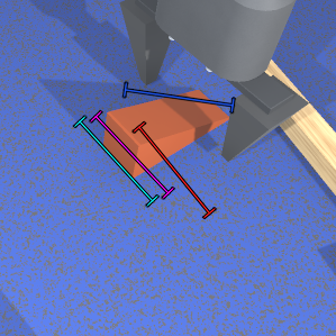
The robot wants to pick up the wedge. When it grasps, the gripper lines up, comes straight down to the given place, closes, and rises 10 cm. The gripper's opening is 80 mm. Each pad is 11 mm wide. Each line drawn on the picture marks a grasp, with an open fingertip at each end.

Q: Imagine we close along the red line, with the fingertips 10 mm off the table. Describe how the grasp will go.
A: A finger hits the wedge on the way in.
